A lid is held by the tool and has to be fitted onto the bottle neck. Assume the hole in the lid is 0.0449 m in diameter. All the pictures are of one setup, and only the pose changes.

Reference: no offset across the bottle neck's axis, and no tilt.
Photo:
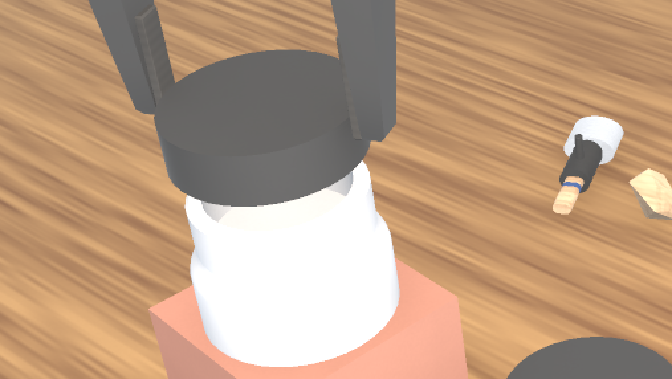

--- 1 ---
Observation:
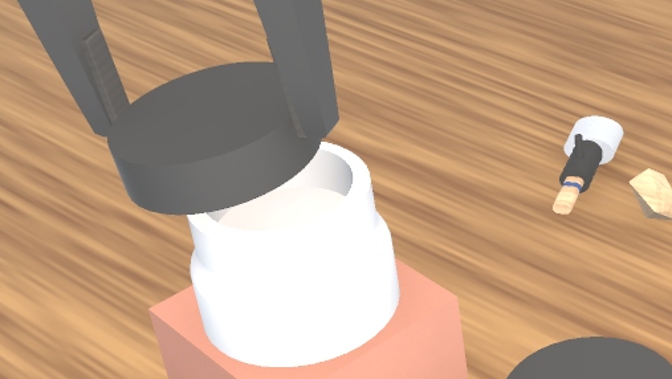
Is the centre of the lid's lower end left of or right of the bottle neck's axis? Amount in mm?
left, 10.8 mm
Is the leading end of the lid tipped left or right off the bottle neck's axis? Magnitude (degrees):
right, 6°
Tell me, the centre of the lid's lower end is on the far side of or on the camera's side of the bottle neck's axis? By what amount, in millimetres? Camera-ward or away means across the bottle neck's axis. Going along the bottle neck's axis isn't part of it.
far side, 7.9 mm
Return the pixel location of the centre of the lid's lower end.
[224, 159]
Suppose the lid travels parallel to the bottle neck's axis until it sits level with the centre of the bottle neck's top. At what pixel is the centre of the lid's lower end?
[229, 179]
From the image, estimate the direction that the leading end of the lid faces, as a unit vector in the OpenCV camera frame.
[0.19, 0.82, 0.54]

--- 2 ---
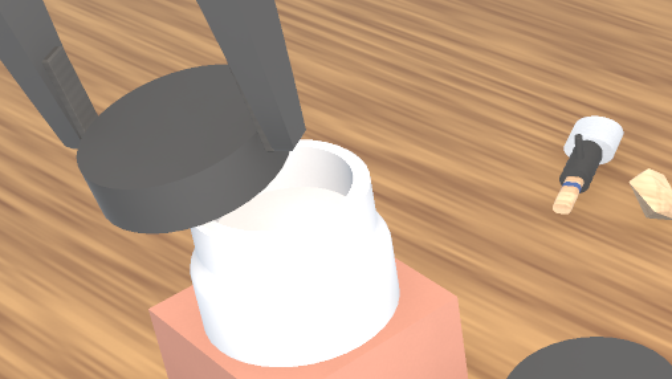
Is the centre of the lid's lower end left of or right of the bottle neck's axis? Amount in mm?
left, 17.8 mm
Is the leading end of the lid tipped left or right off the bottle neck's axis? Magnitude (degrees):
right, 10°
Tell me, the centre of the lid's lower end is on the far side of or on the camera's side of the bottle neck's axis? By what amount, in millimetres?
far side, 9.1 mm
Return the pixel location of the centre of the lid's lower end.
[195, 168]
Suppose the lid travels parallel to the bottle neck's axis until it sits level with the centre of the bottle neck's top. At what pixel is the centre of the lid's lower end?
[199, 183]
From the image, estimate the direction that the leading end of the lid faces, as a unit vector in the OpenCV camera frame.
[0.23, 0.75, 0.62]
